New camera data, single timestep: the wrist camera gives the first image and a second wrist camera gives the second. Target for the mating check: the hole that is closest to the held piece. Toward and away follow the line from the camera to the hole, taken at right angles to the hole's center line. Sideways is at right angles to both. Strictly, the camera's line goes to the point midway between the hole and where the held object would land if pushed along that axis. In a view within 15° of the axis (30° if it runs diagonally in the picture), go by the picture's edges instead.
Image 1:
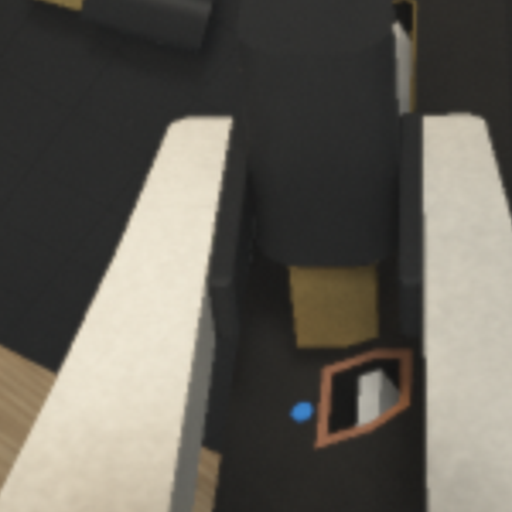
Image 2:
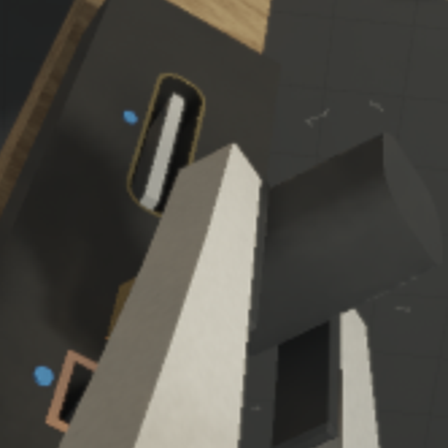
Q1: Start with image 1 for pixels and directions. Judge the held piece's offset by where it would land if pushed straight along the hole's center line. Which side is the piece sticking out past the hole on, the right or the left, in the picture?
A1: right
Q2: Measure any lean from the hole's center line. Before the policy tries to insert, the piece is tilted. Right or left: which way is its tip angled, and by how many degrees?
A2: Left, 23 degrees
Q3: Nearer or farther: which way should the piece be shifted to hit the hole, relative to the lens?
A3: Nearer
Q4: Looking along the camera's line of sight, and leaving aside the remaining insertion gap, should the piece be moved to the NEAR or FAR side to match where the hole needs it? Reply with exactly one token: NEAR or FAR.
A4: NEAR
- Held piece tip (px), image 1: [339, 318]
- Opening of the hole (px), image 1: [364, 392]
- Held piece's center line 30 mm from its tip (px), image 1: [318, 58]
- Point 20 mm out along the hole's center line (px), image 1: [249, 251]
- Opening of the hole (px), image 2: [98, 404]
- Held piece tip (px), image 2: [130, 335]
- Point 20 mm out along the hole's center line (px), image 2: [194, 272]
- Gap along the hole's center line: 5.2 mm
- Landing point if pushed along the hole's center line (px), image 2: [107, 367]
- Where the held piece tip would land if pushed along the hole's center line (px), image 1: [366, 352]
